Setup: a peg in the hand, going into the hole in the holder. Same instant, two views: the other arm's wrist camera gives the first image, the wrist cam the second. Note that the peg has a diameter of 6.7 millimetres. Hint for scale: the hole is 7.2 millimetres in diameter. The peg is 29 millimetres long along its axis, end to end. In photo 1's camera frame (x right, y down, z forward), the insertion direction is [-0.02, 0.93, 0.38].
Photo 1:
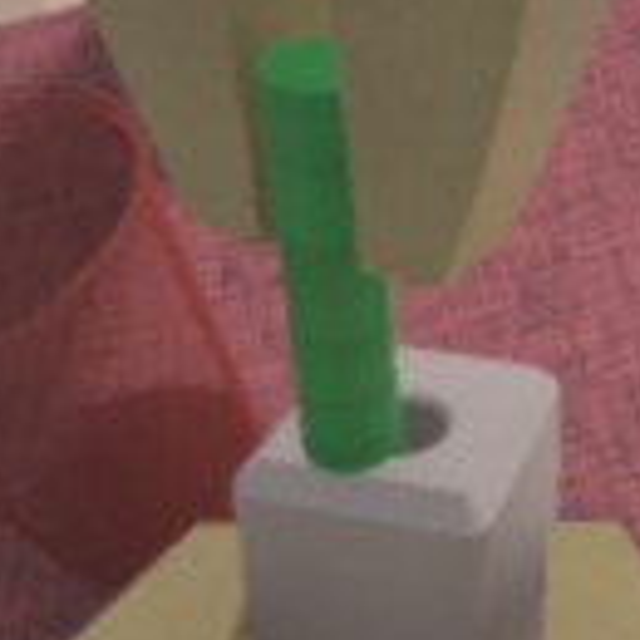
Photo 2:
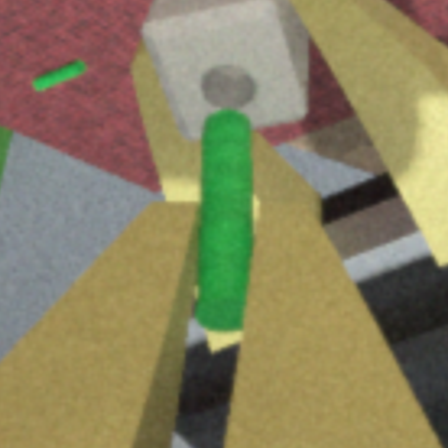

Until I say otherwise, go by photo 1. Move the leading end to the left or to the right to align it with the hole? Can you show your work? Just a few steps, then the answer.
Leading end at [351, 437], hole at [396, 422]
Gap along the axis ≈ 1.5 mm
Pushed straight in, it lands at [352, 457]
Its miss has a component of 45.4 px to the left
Scale that way ≈ 14.65 px/mm
Offset = 45.4 / 14.65 = 3.1 mm
Answer: Right
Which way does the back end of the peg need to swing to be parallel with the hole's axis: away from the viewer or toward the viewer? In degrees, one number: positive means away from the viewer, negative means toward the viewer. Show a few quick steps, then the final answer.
Leading end at [351, 437]
20 mm back along its center line: [329, 192]
If it were straight, that would be at [336, 164]
The difference has a component of 23.2 px toward the viewer
At about 6.54 px/mm, that's 23.2 / 6.54 = 3.5 mm
Its back end leans asin(3.5 / 20) = 10° that way, so its leading end points away from the viewer
Answer: +10
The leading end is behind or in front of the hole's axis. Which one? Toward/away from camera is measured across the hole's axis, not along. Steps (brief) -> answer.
Photo 1: leading end at [351, 437], hole at [396, 422]
Photo 2: leading end at [226, 127], hole at [227, 90]
Let g be the gap along the axis, d the offset away from photo 1's camera, and s the offset to the right in photo 1
s ≈ -3.1 mm
In photo 1 it looks -0.8 mm out along the axis: 0.83 g + 0.55 d + 0.01 s = -0.8
In photo 2 it looks 4.8 mm out along the axis: 0.56 g - 0.54 d - 0.62 s = 4.8
Solving: g = 1.5 mm, d = -3.7 mm
Answer: In front
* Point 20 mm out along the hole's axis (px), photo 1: [385, 161]
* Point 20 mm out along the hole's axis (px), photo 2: [209, 188]
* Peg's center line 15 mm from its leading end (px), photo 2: [226, 214]
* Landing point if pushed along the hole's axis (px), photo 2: [228, 120]
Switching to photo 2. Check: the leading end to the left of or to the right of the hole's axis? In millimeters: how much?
0.8 mm right
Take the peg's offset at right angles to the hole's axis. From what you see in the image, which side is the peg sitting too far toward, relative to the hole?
The right
